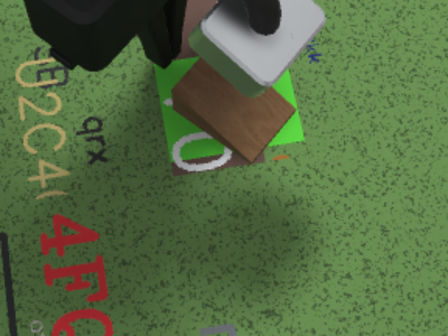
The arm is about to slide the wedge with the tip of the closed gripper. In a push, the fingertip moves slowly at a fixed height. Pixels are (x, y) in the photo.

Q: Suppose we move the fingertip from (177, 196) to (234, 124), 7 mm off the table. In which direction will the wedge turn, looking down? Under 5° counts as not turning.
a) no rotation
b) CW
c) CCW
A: c
